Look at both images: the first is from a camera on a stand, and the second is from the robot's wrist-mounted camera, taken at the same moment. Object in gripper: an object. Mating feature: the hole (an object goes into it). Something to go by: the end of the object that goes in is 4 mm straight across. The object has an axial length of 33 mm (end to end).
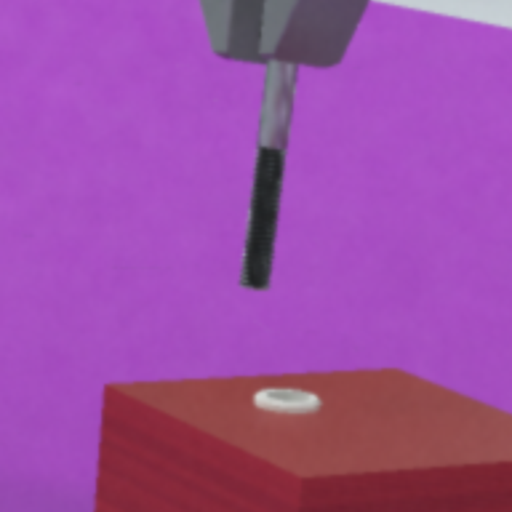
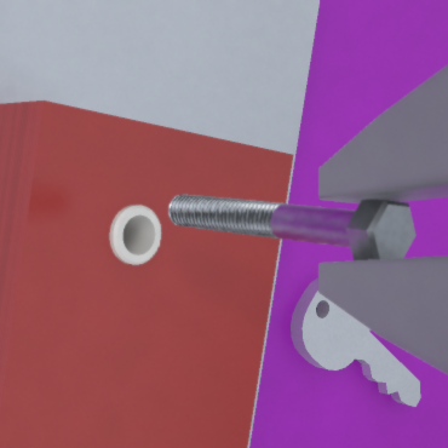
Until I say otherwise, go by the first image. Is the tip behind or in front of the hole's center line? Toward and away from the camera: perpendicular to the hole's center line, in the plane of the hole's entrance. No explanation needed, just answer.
Behind
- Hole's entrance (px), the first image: (288, 396)
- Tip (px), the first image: (254, 287)
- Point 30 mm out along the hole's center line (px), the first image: (309, 155)
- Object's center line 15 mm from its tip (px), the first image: (269, 166)
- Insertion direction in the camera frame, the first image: [-0.10, 0.98, 0.17]
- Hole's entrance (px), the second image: (139, 235)
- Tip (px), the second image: (179, 209)
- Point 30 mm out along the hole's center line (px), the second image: (298, 251)
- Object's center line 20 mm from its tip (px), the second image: (299, 223)
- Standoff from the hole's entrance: 13.1 mm
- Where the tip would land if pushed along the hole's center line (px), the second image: (118, 205)
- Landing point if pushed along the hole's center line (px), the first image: (245, 391)
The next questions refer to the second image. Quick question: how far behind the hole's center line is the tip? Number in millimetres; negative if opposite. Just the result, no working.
-3.9
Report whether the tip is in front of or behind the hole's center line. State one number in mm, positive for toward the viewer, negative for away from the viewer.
3.9
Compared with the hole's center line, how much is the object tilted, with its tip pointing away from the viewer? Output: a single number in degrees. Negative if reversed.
-2
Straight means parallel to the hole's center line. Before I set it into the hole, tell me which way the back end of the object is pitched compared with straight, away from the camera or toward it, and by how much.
Away from the camera by 2°
